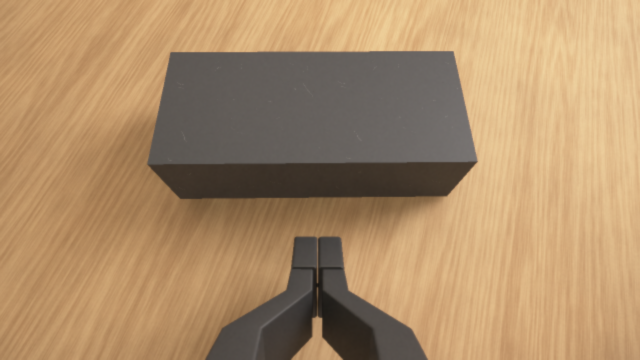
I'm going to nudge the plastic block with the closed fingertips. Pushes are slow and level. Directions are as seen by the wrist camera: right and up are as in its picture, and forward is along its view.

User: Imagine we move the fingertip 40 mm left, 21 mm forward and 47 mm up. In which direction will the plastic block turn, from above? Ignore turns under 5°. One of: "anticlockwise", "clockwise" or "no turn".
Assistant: clockwise

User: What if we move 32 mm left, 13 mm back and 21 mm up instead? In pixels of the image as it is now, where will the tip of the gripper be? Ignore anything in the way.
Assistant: [232, 213]

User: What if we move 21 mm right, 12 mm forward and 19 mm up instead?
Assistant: [364, 211]
